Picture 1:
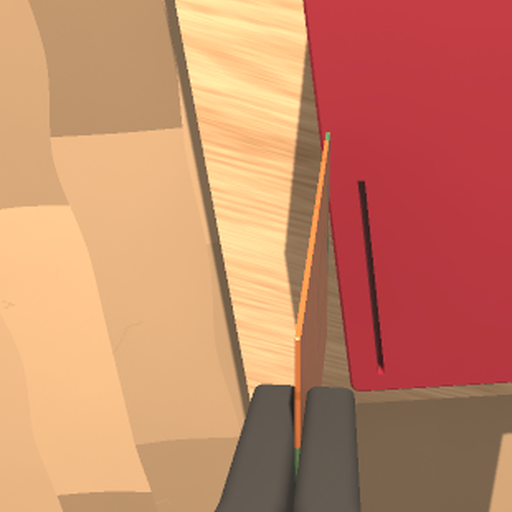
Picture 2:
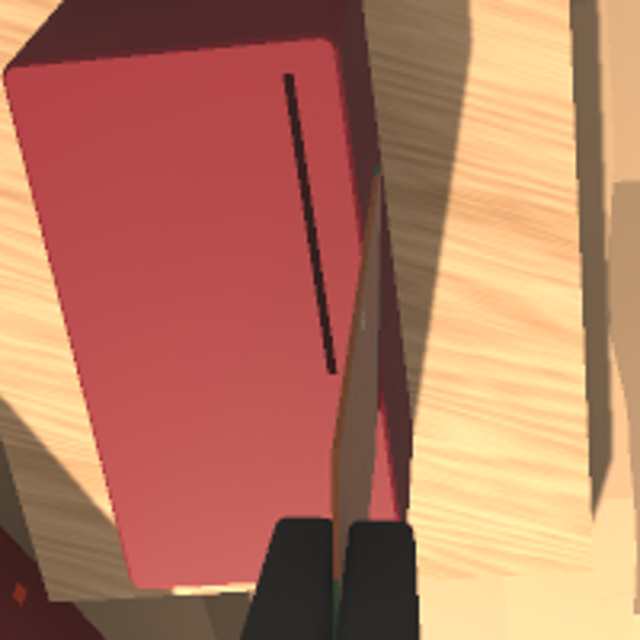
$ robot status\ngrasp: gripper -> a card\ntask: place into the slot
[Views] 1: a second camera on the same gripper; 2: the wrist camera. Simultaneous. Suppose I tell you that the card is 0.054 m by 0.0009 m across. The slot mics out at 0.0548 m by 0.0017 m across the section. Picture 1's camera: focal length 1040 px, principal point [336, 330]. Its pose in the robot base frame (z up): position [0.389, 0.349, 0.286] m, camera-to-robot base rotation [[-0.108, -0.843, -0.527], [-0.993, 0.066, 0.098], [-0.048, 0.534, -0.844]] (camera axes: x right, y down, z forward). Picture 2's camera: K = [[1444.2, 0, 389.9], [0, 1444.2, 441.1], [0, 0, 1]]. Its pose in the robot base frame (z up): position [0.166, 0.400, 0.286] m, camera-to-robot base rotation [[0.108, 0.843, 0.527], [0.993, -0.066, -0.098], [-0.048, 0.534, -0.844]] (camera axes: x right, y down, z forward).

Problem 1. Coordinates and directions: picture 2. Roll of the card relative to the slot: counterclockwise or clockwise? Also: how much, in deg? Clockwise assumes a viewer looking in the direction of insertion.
7° clockwise
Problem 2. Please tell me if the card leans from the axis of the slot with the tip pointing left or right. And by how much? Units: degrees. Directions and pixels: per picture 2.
0°
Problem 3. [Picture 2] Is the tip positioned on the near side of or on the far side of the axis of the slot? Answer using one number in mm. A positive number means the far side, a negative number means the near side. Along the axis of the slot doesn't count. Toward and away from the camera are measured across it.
11
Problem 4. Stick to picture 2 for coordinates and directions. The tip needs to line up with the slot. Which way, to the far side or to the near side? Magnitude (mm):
11 mm to the near side
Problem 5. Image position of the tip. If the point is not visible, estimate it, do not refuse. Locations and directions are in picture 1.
[326, 238]
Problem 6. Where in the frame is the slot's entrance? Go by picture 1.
[371, 282]
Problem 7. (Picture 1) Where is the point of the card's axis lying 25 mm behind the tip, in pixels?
[320, 291]
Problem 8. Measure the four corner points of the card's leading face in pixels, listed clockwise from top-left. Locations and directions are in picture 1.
[326, 137], [330, 137], [327, 329], [323, 329]
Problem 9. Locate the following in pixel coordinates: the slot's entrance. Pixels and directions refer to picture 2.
[311, 232]
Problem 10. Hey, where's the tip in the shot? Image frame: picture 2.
[376, 313]
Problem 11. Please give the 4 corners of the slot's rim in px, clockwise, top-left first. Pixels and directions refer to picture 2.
[283, 78], [293, 77], [336, 370], [327, 371]
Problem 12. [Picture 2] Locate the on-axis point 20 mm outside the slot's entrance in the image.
[299, 285]
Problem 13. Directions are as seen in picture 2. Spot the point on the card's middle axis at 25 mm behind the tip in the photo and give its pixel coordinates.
[367, 386]
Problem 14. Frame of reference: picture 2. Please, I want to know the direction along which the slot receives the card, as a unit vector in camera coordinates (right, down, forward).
[0.05, -0.53, 0.84]
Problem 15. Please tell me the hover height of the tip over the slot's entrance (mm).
3
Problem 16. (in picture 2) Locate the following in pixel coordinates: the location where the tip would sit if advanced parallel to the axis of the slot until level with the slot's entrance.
[377, 305]
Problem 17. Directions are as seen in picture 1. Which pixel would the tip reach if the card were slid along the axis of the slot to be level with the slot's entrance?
[327, 233]
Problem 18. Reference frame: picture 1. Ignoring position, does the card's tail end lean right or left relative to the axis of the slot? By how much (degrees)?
0°
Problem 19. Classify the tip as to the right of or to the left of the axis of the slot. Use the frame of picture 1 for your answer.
Left
